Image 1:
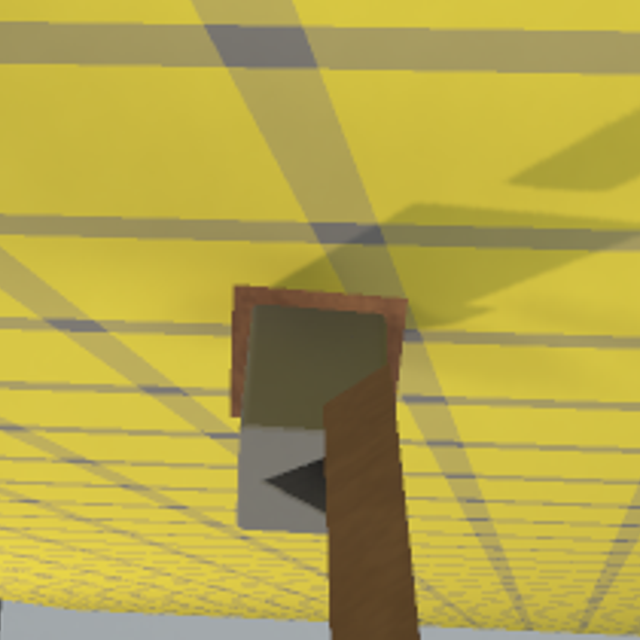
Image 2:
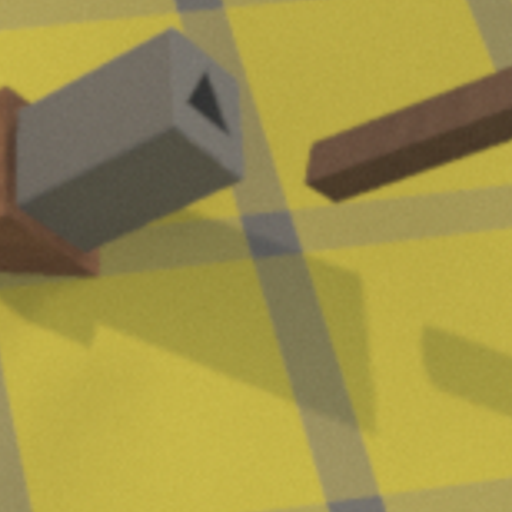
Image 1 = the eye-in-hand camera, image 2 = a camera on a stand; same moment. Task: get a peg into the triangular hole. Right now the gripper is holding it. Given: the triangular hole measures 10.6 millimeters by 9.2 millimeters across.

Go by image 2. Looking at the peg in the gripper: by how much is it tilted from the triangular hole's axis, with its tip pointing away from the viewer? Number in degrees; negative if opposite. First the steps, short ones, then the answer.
Tip at (314, 178)
20 mm back along its center line: (442, 130)
If it were straight, that would be at (438, 122)
The difference has a component of 1.6 px away from the viewer
At about 2.48 px/mm, that's 1.6 / 2.48 = 0.6 mm
Its tail end leans asin(0.6 / 20) = 2° that way, so its tip points toward the viewer
=> -2

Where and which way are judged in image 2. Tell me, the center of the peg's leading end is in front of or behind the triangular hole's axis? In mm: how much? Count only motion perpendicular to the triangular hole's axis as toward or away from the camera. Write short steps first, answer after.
Image 2: tip at (314, 178), triangular hole at (209, 102)
Image 1: tip at (370, 397), triangular hole at (311, 485)
Let g be the gap along the axis, d the offset away from image 2's camera, and s the offset downward in image 2
s ≈ 16.4 mm
In image 2 it looks 8.8 mm out along the axis: 0.9 g + 0.43 d - 0.02 s = 8.8
In image 1 it looks -10.6 mm out along the axis: 0.62 g - 0.6 d - 0.5 s = -10.6
Solving: g = 5.5 mm, d = 9.7 mm
=> Behind, 9.7 mm

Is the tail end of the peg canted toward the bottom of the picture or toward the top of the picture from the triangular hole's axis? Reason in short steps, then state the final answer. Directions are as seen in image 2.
Tip at (314, 178)
20 mm back along its center line: (442, 130)
If it were straight, that would be at (438, 122)
The difference has a component of 9.5 px toward the bottom of the picture
At about 7.16 px/mm, that's 9.5 / 7.16 = 1.3 mm
Its tail end leans asin(1.3 / 20) = 4° that way, so its tip points toward the top of the picture
=> Down

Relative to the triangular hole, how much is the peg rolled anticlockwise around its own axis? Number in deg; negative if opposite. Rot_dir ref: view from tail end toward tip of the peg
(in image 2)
11
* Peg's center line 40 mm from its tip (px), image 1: (387, 613)
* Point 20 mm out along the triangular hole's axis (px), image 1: (307, 590)
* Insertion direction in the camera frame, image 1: [-0.05, -0.65, 0.76]
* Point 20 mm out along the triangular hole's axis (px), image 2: (330, 41)
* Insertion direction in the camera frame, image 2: [-0.73, 0.32, 0.61]
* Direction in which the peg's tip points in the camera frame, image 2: [-0.77, 0.27, 0.58]
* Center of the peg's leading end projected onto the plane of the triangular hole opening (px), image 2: (282, 192)
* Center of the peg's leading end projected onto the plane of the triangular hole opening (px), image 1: (370, 371)
